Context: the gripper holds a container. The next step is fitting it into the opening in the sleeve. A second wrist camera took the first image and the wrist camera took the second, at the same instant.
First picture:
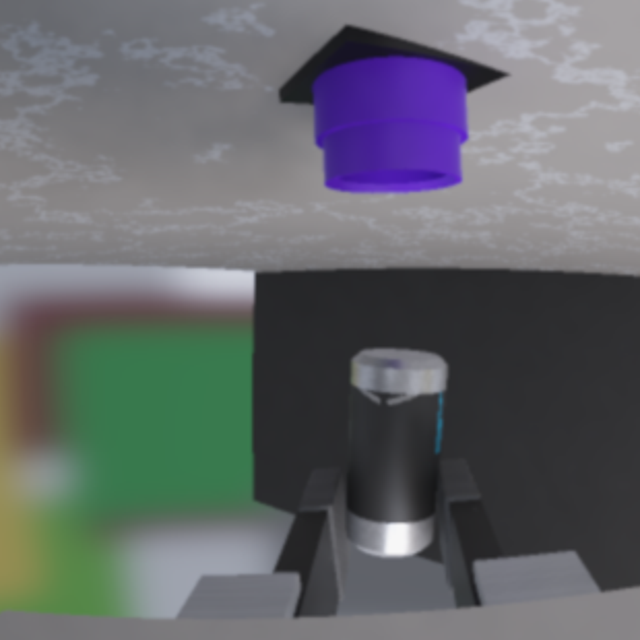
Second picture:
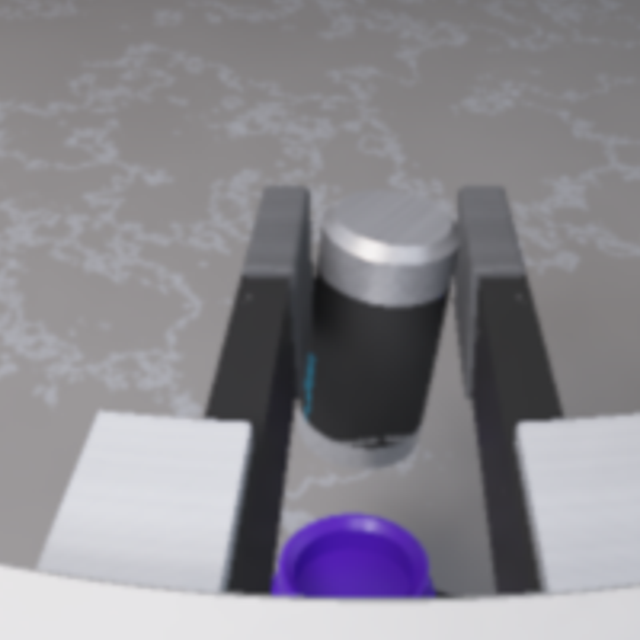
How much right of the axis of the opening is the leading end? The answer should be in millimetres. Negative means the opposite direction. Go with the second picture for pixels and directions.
-0.3

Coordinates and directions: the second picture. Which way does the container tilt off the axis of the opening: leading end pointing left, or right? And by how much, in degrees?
left, 5°

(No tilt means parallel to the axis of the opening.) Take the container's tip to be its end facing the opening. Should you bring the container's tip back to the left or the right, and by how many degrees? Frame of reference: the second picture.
The right, 5°
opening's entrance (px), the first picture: [393, 182]
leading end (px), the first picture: [400, 354]
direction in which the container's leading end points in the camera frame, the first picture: [0.06, -0.96, -0.26]
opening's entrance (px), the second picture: [354, 566]
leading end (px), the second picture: [357, 434]
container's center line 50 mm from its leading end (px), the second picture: [392, 220]
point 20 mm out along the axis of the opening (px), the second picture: [355, 510]
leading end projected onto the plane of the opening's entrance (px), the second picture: [352, 565]
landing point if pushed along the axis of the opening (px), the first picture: [394, 182]

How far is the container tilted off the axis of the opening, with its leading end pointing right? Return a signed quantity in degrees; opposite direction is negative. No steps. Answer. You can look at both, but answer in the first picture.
5

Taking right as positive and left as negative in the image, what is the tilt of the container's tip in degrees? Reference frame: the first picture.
5°
